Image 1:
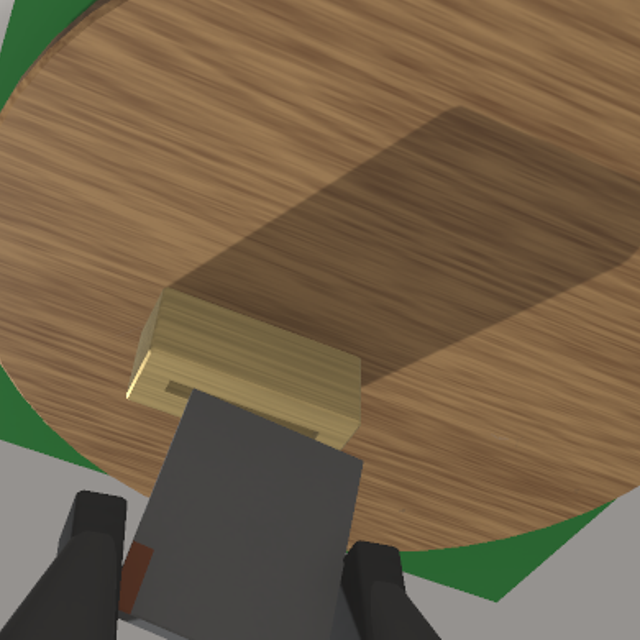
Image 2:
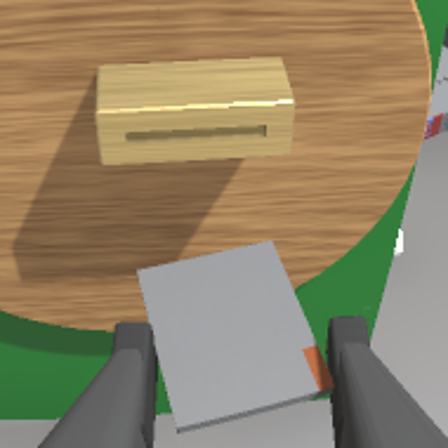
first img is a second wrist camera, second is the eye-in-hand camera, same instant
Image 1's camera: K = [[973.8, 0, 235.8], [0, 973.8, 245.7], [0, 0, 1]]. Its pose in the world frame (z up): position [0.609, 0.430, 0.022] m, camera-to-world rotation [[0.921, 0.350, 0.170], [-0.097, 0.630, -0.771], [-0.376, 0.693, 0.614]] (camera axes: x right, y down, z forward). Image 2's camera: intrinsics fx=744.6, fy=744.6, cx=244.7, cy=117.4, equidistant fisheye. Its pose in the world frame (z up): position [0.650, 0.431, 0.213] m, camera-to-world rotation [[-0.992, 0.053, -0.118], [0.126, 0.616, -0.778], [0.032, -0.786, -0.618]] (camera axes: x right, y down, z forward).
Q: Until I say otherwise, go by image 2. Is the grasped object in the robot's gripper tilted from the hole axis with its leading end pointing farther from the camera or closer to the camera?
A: farther

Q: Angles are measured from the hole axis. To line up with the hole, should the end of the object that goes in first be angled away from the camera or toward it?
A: toward

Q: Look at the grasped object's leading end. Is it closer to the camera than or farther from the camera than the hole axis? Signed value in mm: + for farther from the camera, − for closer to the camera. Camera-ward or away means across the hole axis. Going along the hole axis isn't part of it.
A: 16

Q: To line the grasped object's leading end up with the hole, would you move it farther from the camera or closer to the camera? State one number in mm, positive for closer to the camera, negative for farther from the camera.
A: 16

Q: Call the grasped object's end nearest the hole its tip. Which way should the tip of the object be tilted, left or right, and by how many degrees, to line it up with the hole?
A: Right, 9 degrees

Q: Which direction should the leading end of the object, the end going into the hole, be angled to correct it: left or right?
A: right

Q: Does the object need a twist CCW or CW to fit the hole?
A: It needs a 4° twist CW.

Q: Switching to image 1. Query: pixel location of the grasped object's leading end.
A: (276, 427)

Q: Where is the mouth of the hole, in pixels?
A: (242, 412)

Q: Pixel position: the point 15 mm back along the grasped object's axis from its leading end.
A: (249, 521)

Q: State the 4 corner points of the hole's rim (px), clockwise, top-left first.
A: (170, 380), (320, 432), (312, 442), (164, 391)

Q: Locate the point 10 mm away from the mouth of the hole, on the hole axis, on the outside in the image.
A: (236, 465)

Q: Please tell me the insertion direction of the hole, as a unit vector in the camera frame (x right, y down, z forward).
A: [0.10, -0.63, 0.77]

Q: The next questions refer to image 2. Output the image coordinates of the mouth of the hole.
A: (196, 135)

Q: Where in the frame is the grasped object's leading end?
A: (205, 258)

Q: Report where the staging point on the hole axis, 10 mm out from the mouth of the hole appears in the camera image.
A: (200, 173)

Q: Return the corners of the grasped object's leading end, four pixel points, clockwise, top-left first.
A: (136, 269), (271, 239), (271, 247), (138, 277)

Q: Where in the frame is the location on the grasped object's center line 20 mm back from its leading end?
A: (235, 348)

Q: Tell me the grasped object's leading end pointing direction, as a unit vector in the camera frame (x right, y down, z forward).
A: [-0.27, -0.57, 0.78]

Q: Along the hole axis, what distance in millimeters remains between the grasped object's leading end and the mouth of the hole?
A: 15 mm

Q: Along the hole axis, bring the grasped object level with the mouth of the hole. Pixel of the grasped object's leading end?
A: (198, 199)

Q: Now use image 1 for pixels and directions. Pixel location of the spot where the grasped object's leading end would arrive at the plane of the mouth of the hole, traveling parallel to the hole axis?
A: (283, 347)
